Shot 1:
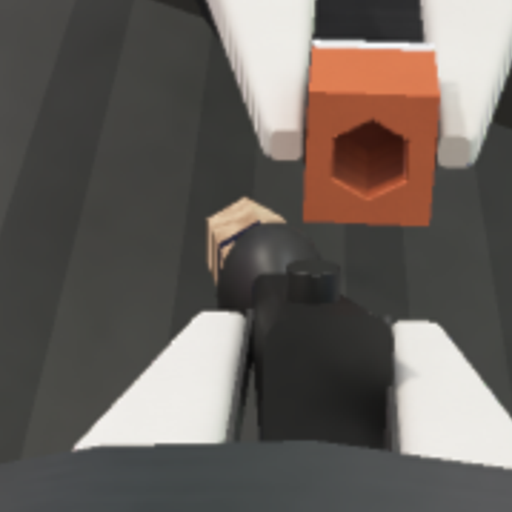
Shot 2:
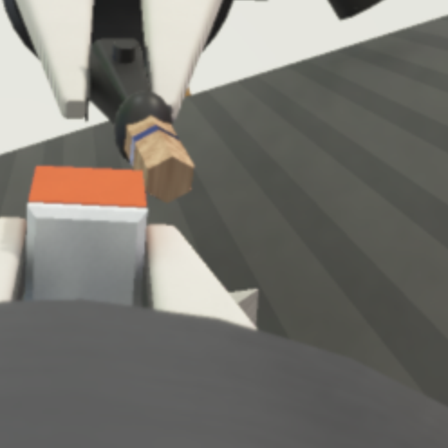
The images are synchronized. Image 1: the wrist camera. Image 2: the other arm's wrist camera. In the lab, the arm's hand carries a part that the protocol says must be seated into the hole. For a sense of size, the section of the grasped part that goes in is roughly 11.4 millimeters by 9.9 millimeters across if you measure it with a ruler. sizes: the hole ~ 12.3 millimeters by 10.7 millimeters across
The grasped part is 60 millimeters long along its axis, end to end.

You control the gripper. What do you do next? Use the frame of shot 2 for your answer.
Swing the part's tail end 10° right and 12° away from the camera, pivoting on its leading end. Move the part 16.5 mm left and 2.1 mm towards the camera. Then push it straight in.
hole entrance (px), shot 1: (370, 160)
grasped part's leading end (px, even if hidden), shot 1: (244, 238)
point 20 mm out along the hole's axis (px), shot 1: (370, 217)
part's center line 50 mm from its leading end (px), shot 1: (309, 366)
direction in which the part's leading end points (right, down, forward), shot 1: [-0.08, -0.33, 0.94]
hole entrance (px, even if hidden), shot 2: (86, 222)
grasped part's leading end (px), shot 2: (169, 179)
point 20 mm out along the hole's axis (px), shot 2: (88, 189)
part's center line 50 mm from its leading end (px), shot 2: (121, 87)
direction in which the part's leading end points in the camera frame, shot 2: [0.10, 0.50, -0.86]
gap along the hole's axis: 28.8 mm
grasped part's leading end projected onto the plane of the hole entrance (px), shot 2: (179, 226)
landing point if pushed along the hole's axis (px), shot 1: (256, 154)
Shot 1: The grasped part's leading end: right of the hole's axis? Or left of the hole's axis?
left
